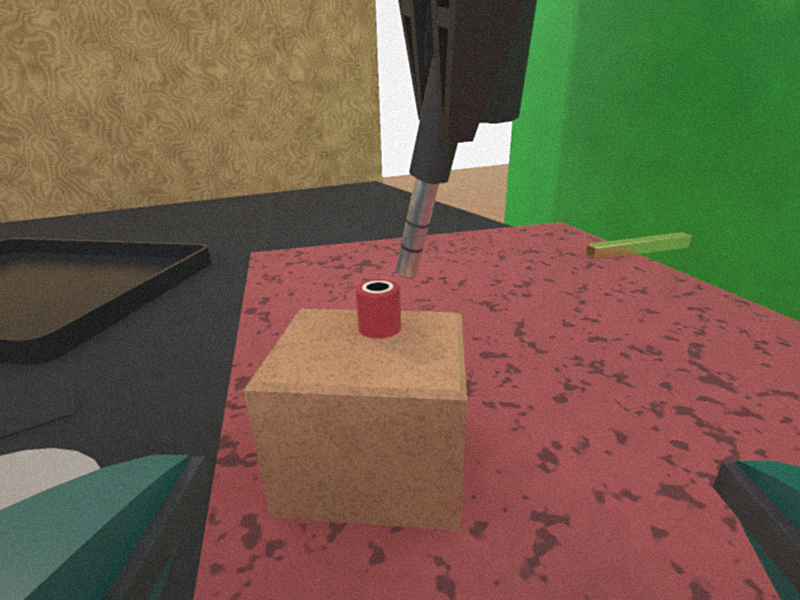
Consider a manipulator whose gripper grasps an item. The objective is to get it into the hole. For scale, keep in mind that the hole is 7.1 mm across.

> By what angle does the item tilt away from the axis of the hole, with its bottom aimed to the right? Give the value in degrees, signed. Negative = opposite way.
-12

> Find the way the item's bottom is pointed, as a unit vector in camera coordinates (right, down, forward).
[-0.19, 0.81, 0.55]

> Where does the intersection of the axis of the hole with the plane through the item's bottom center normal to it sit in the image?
[377, 275]

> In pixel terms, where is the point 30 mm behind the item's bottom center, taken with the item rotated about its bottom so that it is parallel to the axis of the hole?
[403, 169]

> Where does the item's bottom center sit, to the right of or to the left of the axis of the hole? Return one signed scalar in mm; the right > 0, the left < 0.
8.3

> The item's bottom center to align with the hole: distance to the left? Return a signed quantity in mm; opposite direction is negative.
8.3

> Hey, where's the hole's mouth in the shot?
[377, 286]

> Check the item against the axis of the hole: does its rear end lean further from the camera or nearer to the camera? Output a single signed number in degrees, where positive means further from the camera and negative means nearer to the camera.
-10

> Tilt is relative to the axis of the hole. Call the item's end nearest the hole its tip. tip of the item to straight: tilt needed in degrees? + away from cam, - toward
-10°

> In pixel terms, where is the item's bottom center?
[405, 274]

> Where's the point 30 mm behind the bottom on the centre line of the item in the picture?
[428, 175]
